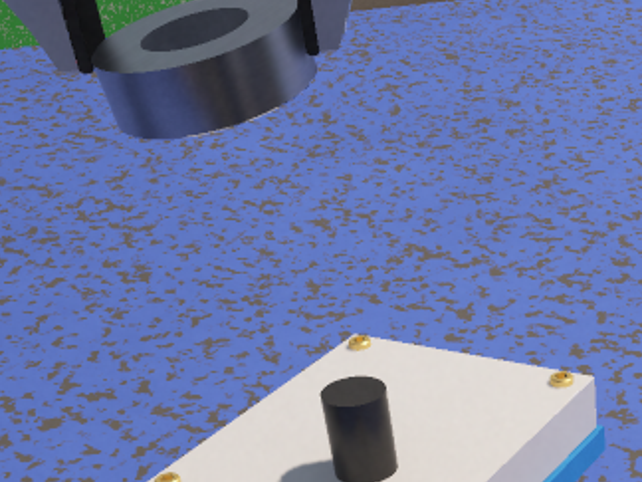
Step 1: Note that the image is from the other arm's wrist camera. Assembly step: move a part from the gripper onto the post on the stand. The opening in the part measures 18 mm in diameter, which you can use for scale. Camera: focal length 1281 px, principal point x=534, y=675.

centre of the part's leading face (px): x=217, y=95
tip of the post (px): x=353, y=391
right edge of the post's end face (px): x=386, y=385
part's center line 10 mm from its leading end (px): x=195, y=32
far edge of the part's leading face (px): x=213, y=64
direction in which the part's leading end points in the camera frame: [0.19, 0.70, 0.69]
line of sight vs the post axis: 64.3 degrees
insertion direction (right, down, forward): [0.07, 0.77, 0.63]
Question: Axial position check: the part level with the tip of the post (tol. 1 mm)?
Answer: no
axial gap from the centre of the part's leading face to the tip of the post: 58.3 mm
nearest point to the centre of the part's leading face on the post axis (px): x=299, y=77
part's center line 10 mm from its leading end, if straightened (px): x=203, y=29
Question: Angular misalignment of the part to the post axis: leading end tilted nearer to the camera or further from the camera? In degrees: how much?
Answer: 3.6 degrees further
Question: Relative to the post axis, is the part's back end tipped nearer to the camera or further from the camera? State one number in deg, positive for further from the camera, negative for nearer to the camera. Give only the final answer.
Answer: -3.6
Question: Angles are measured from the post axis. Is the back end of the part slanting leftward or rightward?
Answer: It slants leftward.
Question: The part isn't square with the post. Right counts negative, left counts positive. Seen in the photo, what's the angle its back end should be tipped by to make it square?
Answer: -7.8°
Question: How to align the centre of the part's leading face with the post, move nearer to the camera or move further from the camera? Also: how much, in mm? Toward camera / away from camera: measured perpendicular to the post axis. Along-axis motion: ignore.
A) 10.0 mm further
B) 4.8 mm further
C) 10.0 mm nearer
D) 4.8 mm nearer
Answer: B
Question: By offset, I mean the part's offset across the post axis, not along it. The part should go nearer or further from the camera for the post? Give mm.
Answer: Further, 4.8 mm.
